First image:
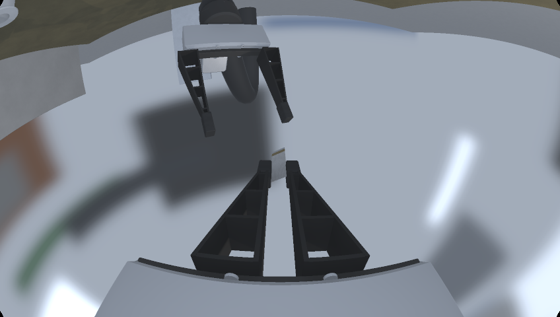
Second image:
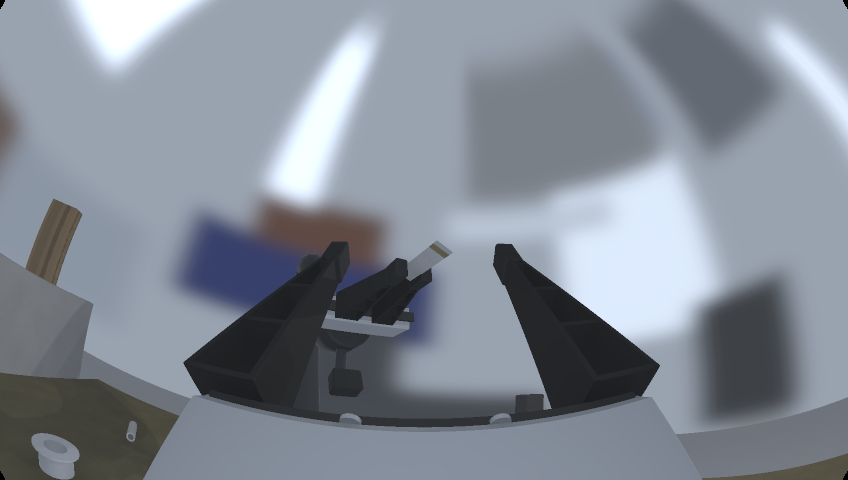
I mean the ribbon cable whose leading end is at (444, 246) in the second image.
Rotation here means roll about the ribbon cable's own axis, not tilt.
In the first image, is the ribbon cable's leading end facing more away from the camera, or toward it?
Away

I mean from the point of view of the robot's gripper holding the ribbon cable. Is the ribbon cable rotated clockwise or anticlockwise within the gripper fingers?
Anticlockwise

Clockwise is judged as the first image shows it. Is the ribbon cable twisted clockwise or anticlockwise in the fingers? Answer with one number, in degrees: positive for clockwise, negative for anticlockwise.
-25.6
